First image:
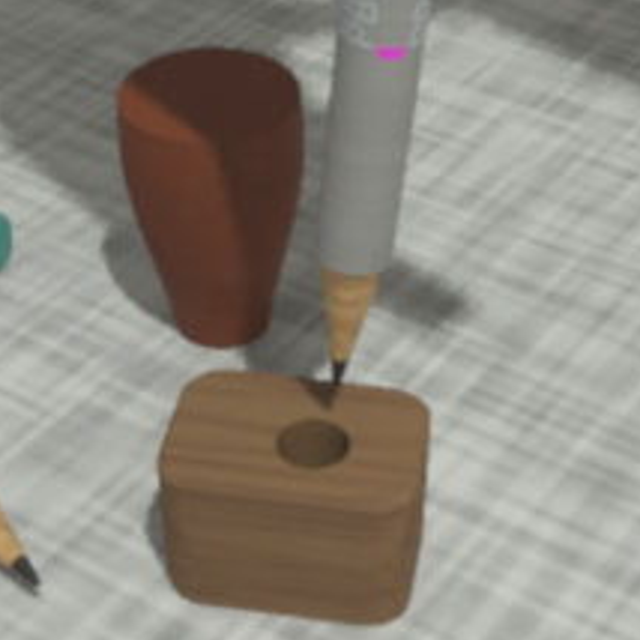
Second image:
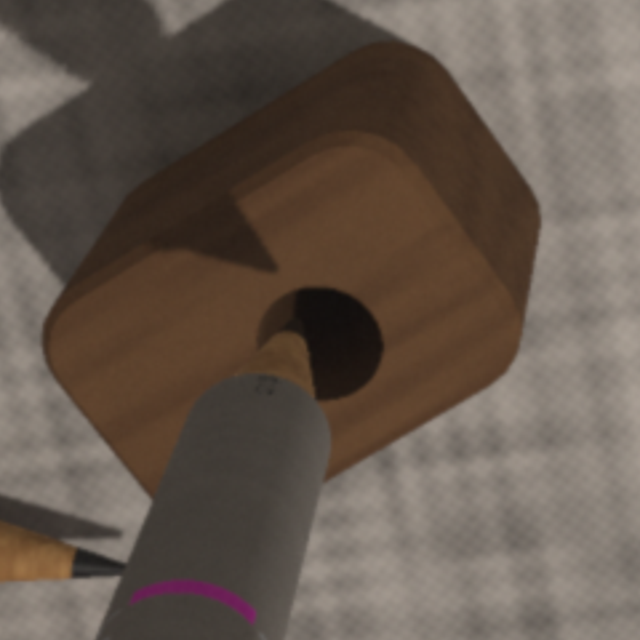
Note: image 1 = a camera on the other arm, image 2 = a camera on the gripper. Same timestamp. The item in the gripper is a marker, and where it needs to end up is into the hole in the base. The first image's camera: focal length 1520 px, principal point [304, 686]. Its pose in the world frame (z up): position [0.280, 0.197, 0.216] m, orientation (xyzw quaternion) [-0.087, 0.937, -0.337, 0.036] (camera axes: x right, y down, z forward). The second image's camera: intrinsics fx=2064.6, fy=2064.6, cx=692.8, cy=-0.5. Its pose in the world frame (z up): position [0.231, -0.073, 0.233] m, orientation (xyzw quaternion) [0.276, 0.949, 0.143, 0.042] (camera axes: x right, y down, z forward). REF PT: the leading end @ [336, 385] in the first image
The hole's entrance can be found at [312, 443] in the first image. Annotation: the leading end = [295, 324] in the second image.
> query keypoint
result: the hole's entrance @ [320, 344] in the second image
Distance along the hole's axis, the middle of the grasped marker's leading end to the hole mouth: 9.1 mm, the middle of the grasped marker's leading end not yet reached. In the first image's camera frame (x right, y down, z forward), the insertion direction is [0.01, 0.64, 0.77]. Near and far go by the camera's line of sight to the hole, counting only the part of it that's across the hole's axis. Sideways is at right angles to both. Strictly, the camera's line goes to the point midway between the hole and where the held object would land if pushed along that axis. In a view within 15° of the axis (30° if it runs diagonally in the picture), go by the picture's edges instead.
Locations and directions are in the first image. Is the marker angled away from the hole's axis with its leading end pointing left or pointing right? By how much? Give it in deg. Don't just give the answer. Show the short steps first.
Leading end at [336, 385]
50 mm back along its center line: [369, 127]
If it were straight, that would be at [338, 127]
The difference has a component of 30.4 px right
At about 6.51 px/mm, that's 30.4 / 6.51 = 4.7 mm
Its tail end leans asin(4.7 / 50) = 5° that way, so its leading end points left
Answer: Left, 5°

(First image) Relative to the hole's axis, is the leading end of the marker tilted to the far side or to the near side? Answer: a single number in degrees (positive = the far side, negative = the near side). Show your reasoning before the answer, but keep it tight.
If it were straight, the marker would be seen about 51° from end-on
It's seen about 52° from end-on
Its tail end leans 52 - 51 = 1° to the far side, so its leading end points to the near side
Answer: -1

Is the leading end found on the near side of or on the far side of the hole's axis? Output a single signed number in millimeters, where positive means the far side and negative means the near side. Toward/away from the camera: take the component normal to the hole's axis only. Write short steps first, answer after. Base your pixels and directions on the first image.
The first image: leading end at [336, 385], hole at [312, 443]
The second image: leading end at [295, 324], hole at [320, 344]
Let g be the gap along the axis, d the offset away from the first image's camera, and s the offset to the right in the first image
s ≈ 4.2 mm
In the first image it looks 10.4 mm out along the axis: 0.75 g + 0.66 d - 0.01 s = 10.4
In the second image it looks -3.1 mm across the axis (right is positive): -0.9 d + 0.43 s = -3.1
Solving: g = 9.1 mm, d = 5.5 mm
Answer: 5.5
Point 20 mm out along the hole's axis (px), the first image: [312, 355]
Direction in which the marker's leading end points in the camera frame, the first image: [-0.08, 0.64, 0.76]
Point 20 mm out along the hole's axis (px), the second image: [284, 436]
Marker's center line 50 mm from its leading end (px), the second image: [216, 564]
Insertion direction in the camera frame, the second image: [0.00, -0.30, 0.96]
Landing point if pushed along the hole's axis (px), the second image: [311, 286]
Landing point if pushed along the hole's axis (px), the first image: [336, 424]
